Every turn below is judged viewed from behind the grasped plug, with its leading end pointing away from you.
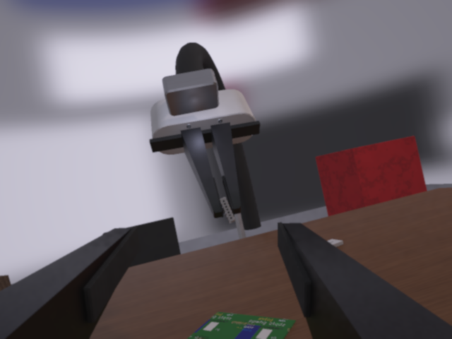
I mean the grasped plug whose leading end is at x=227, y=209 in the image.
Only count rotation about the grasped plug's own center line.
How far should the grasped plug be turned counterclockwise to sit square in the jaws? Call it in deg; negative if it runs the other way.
11.8
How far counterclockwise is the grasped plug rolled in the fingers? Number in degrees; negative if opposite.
-11.8
